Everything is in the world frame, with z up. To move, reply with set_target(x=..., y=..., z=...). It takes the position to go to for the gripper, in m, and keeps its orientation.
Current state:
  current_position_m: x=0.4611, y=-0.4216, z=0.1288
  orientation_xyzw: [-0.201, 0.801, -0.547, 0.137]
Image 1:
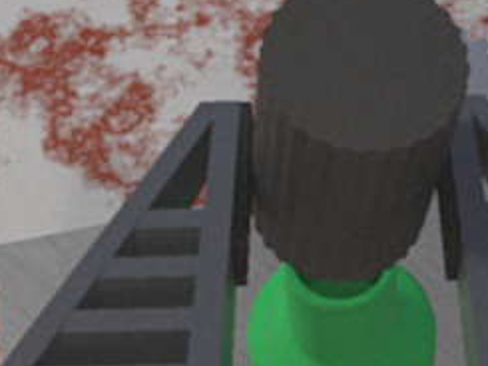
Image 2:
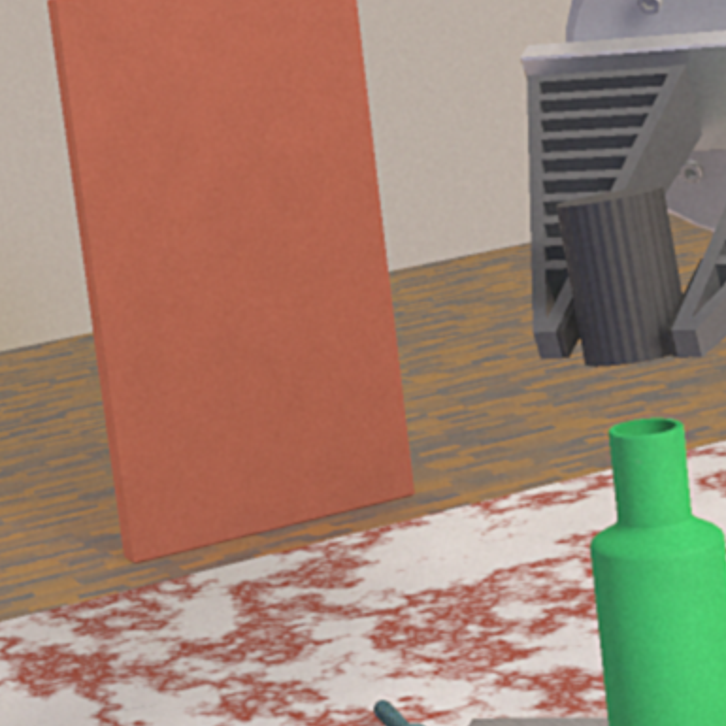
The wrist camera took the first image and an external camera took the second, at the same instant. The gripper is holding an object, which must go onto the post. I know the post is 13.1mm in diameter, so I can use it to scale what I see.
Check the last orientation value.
[-0.201, 0.801, -0.547, 0.137]

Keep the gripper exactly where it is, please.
set_target(x=0.4611, y=-0.4216, z=0.1288)
